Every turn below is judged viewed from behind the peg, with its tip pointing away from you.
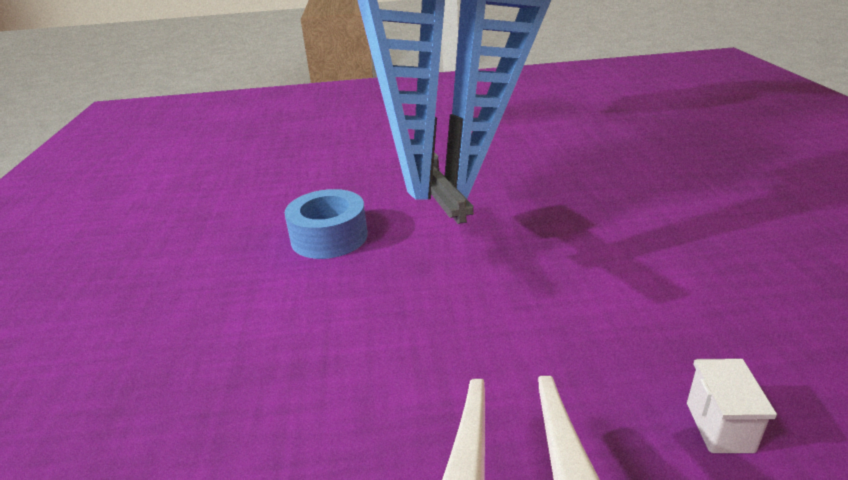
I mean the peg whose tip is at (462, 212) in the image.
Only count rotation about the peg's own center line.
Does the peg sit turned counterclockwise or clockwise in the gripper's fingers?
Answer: Clockwise
